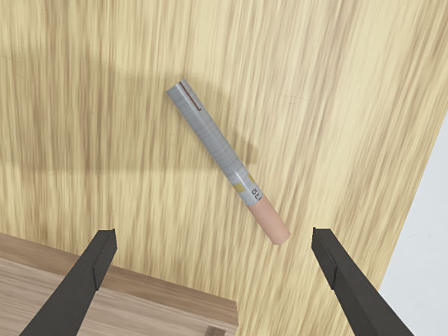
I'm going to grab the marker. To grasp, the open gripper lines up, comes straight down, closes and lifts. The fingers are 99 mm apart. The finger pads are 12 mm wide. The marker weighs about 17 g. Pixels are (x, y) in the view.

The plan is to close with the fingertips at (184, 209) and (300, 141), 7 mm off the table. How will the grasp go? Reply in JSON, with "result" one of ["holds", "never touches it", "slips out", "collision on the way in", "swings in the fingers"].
{"result": "holds"}
